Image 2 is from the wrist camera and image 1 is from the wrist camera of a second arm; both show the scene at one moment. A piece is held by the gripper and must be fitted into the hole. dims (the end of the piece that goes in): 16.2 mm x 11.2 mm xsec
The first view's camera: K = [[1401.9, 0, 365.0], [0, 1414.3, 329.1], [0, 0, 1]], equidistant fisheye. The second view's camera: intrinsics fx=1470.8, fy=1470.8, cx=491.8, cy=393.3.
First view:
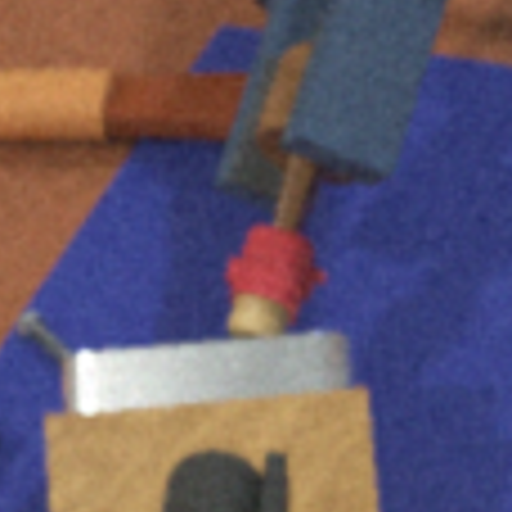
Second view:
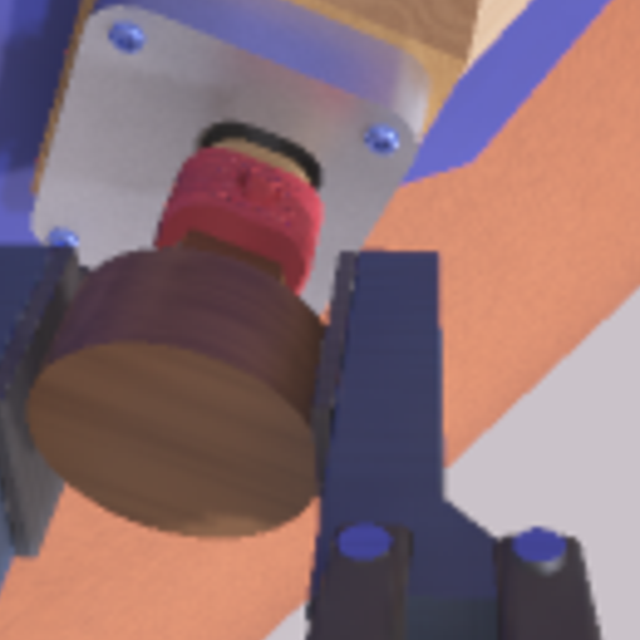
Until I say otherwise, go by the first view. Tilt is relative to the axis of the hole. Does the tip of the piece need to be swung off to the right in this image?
Yes.
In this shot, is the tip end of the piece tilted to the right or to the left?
It's tilted to the left.
